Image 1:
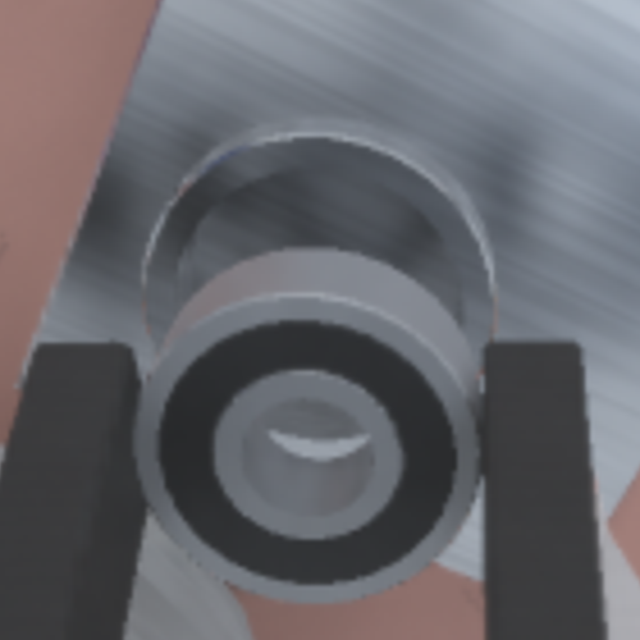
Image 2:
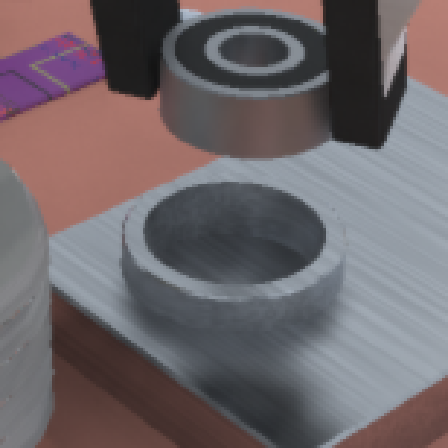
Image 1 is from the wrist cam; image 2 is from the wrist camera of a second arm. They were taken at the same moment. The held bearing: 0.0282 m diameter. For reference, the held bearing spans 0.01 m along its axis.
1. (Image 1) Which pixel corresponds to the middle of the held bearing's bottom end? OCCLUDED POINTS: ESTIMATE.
(319, 404)

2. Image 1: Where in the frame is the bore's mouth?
(319, 311)

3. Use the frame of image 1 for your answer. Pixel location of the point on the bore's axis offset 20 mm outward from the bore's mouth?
(300, 394)

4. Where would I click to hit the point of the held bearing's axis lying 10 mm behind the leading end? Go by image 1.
(307, 456)

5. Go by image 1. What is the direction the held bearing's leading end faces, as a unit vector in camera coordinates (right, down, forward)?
[0.00, -0.49, 0.87]

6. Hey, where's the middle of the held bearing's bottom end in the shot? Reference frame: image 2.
(251, 110)

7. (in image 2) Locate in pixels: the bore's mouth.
(234, 231)

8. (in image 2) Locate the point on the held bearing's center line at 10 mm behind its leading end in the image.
(254, 52)

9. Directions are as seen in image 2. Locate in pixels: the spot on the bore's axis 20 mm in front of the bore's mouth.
(238, 122)

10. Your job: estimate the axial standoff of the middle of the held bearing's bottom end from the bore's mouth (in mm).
22.5 mm

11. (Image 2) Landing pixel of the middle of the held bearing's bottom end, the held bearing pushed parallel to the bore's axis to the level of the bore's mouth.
(246, 233)

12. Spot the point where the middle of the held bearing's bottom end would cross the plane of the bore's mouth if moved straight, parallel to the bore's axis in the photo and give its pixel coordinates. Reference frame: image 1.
(338, 309)

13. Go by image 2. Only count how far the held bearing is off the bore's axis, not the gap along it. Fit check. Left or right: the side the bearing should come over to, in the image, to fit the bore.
Left

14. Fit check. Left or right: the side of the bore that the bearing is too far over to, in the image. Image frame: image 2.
Right

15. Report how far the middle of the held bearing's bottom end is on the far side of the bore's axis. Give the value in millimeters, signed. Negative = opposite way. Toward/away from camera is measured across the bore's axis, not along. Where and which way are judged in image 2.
-0.4

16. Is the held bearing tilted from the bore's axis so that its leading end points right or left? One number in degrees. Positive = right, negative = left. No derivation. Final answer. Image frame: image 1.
0
